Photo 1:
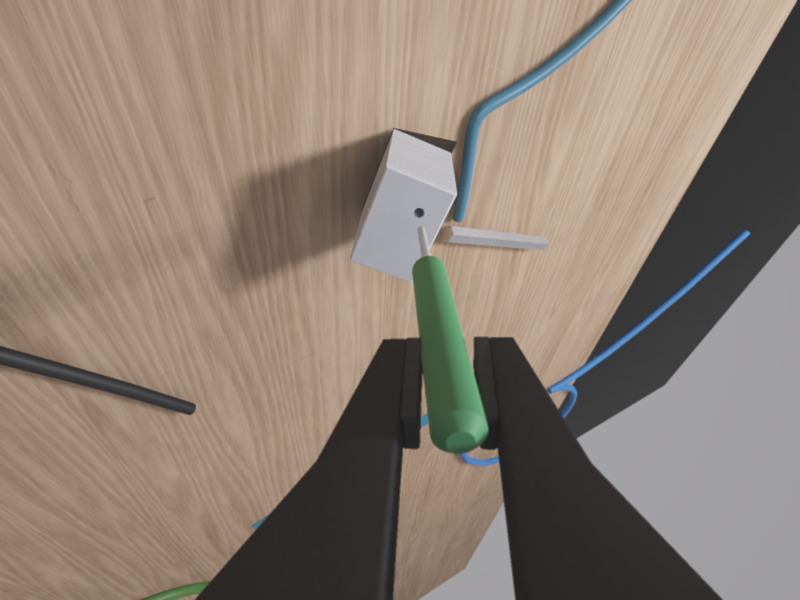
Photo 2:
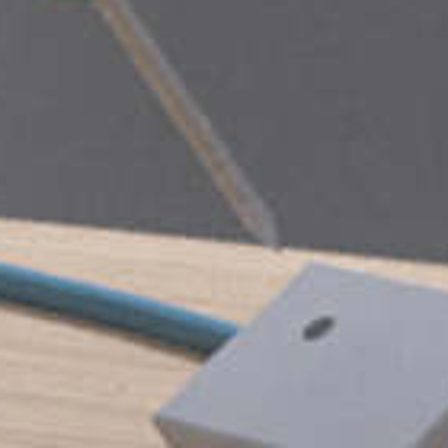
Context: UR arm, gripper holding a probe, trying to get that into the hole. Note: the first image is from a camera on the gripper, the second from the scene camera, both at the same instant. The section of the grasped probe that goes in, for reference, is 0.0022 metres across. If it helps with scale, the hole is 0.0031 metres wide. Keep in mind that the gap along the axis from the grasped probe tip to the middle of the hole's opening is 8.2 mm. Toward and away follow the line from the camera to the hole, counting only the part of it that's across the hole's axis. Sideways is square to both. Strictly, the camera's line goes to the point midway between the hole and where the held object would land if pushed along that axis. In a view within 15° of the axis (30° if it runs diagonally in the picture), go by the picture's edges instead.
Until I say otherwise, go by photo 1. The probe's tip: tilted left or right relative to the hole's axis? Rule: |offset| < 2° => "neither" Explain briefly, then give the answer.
Tip at (420, 226)
50 mm back along its center line: (437, 315)
If it were straight, that would be at (418, 341)
The difference has a component of 17.8 px right
At about 5.4 px/mm, that's 17.8 / 5.4 = 3.3 mm
Its back end leans asin(3.3 / 50) = 4° that way, so its tip points left
Answer: left
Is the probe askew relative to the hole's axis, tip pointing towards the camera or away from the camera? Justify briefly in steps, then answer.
If it were straight, the probe would be seen about 25° from end-on
It's seen about 19° from end-on
Its back end leans 25 - 19 = 6° towards the camera, so its tip points away from the camera
Answer: away
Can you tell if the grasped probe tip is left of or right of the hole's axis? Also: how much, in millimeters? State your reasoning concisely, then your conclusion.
Tip at (420, 226), hole at (419, 212)
Gap along the axis ≈ 8.2 mm
Pushed straight in, it lands at (420, 214)
Its miss has a component of 1.5 px right
Scale that way ≈ 3.45 px/mm
Offset = 1.5 / 3.45 = 0.4 mm
Answer: right, 0.4 mm
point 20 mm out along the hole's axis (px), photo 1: (418, 245)
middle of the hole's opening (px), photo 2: (318, 328)
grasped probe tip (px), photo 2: (280, 253)
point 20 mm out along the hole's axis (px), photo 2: (210, 151)
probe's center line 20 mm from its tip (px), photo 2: (155, 68)
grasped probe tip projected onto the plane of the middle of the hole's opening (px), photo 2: (323, 324)
